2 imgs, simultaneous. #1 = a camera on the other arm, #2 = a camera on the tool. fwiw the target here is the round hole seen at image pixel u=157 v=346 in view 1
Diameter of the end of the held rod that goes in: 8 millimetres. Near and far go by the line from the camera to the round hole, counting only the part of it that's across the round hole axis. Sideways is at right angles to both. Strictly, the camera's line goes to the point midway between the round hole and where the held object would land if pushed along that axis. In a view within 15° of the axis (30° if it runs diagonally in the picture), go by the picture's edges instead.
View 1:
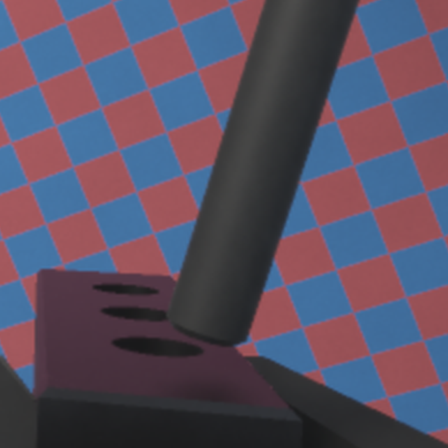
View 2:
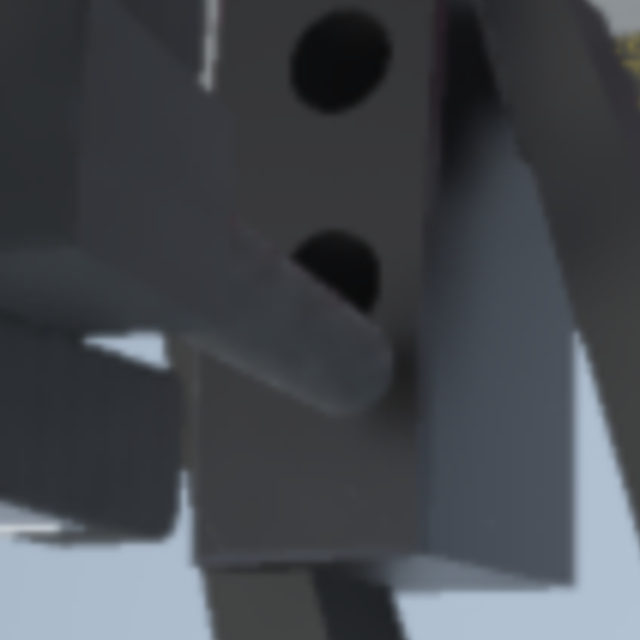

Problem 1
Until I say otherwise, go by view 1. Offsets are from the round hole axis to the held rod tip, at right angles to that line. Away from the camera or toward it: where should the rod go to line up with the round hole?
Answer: Away from it
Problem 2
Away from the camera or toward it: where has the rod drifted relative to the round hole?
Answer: Toward it
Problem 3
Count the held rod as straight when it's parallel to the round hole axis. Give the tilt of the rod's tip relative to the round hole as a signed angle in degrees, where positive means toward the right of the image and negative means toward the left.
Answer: -13.2°
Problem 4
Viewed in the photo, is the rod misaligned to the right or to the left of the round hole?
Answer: Right
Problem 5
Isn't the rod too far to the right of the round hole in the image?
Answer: Yes
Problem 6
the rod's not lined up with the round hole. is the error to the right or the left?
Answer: to the right
